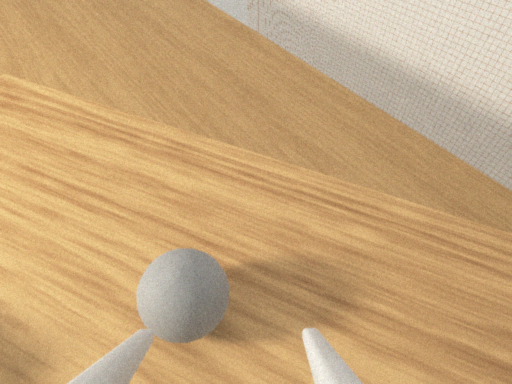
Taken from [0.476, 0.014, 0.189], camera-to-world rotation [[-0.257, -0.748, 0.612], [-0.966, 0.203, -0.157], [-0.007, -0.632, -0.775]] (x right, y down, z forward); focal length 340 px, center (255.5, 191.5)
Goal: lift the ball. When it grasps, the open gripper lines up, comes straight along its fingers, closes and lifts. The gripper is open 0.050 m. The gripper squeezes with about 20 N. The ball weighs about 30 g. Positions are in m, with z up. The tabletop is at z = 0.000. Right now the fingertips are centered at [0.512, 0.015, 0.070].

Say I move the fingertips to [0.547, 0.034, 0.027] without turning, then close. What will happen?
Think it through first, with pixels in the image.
Open fingertips: [130, 300] and [233, 299]
Their height above the table: 0.027 m
Way in: clear.
The fingers overlap it by 0.016 m from their tips.
Width at the pads: 0.043 m
Once gripped, the pads press on it about 20° from head-on.
Weight: about 30 g
Center of mass: [184, 293]
The pads can hold that.
Answer: It's held firmly, and lifts cleanly.

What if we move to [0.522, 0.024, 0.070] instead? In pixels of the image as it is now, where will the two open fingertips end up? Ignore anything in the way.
[127, 312] and [269, 311]
